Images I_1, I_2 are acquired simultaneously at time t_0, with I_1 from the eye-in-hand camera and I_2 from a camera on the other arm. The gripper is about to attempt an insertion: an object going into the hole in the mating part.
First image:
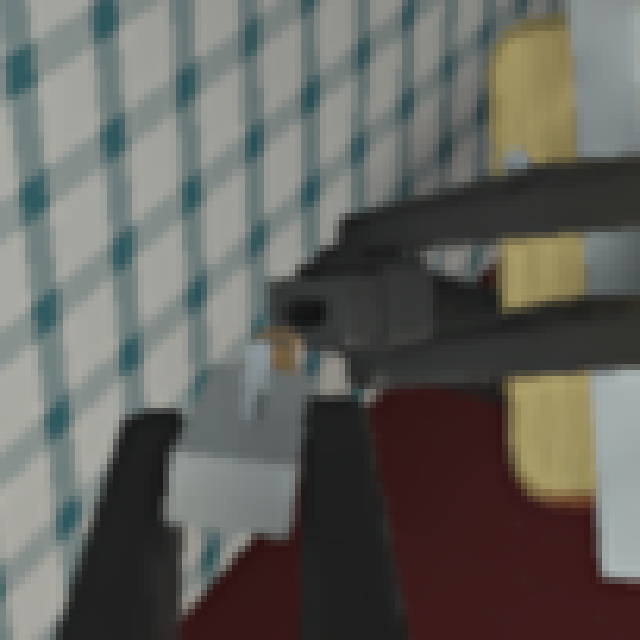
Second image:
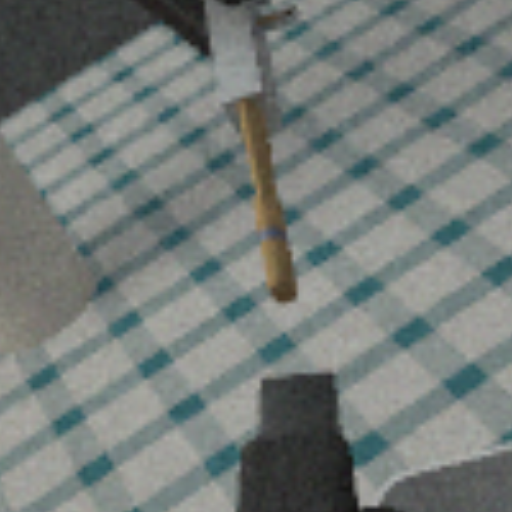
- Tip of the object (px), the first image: (277, 342)
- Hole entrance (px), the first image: (305, 312)
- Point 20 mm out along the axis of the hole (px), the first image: (222, 328)
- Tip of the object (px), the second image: (283, 293)
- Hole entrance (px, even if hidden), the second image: (302, 405)
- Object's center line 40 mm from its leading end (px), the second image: (235, 19)
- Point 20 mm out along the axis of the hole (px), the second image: (304, 287)
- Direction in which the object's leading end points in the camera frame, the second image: [0.17, 0.88, -0.45]
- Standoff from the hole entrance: 14.8 mm
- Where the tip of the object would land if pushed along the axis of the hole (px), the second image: (279, 383)
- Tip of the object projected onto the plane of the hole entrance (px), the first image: (335, 329)

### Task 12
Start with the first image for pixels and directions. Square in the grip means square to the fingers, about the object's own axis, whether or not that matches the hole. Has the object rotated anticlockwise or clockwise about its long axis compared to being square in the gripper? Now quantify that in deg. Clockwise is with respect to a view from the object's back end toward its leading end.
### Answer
Hard to tell from this view: probably between 33.0° clockwise and 4.0° anticlockwise. A closer look or another angle would help.

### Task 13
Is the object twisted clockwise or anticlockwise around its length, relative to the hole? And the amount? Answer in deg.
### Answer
Unclear from this view: somewhere between 44.0° clockwise and 7.0° clockwise. I'd look again from closer, or from another side.

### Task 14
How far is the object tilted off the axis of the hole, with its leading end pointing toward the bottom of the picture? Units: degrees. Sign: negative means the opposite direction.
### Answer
-10.0

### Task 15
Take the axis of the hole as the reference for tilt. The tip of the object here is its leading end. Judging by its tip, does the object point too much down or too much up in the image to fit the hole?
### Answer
up

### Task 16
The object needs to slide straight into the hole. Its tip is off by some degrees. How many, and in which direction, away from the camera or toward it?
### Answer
19.7 degrees, away from the camera.

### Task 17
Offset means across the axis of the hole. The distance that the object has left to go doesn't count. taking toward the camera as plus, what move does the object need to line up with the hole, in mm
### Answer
-3.0 mm

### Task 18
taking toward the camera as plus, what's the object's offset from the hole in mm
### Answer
+3.0 mm

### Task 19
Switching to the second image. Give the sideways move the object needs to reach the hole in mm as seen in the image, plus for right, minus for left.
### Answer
+2.4 mm
